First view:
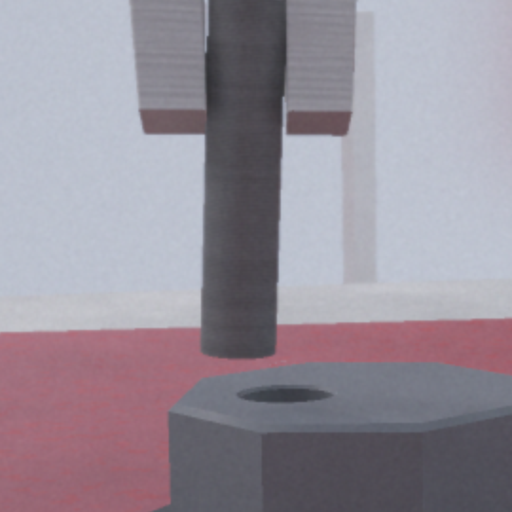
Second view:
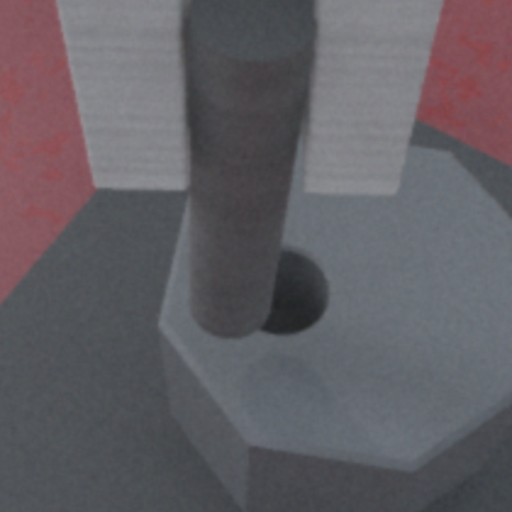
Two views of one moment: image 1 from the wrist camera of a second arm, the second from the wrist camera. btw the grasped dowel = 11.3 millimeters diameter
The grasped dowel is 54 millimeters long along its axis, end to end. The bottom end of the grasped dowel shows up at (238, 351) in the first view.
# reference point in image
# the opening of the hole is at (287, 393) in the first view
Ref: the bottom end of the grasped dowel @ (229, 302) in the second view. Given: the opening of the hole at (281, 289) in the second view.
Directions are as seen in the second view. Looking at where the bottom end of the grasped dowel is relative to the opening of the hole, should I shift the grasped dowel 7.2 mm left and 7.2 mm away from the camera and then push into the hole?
No. That move goes the wrong way. Swing the grasped dowel's tail end 3° left and 2° away from the camera, pivoting on its bottom. Shift the grasped dowel 7.2 mm right and 7.2 mm away from the camera. Then push it straight in.
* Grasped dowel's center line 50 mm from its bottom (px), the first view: (247, 22)
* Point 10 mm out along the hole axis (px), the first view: (286, 331)
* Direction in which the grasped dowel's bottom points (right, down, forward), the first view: [-0.07, 0.98, 0.17]
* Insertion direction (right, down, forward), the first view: [-0.02, 0.99, 0.14]
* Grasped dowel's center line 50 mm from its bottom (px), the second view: (252, 41)
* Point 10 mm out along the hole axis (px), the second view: (284, 252)
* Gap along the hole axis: 8.0 mm
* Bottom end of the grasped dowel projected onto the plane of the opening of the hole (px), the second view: (230, 330)
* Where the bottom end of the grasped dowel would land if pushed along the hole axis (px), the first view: (239, 403)

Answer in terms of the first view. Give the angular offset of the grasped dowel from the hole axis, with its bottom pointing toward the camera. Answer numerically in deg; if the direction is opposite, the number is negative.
-2

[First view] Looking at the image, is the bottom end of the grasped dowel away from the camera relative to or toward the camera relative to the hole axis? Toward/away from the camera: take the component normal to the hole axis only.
Toward

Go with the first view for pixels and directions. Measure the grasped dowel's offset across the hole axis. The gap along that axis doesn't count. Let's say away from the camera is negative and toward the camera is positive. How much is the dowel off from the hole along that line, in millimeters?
+7.1 mm
